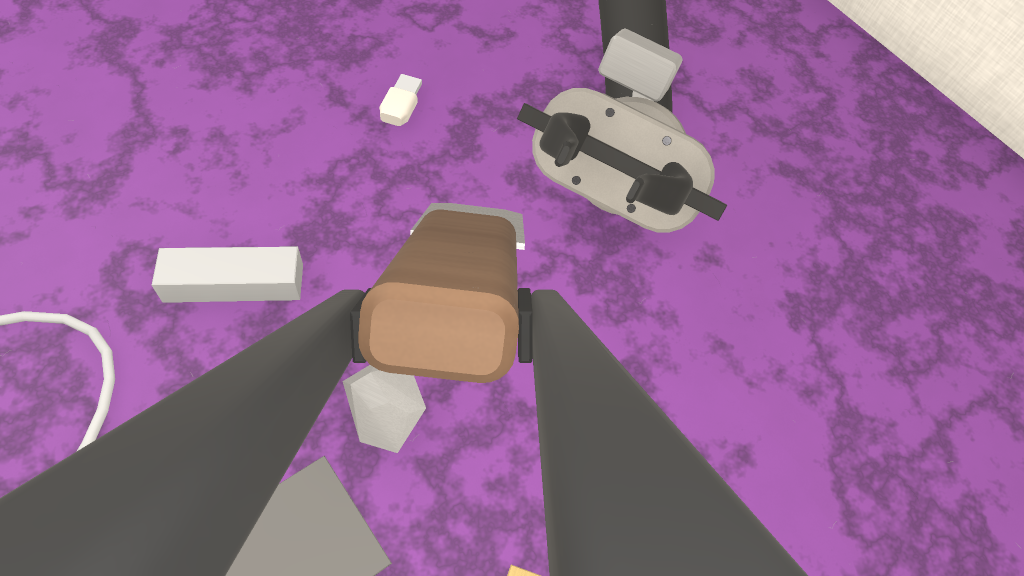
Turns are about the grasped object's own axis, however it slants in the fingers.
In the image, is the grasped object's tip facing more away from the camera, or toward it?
Away
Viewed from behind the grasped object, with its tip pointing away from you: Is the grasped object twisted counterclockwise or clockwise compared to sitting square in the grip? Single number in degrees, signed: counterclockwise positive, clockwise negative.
-7
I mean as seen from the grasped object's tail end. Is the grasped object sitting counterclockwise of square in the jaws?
No
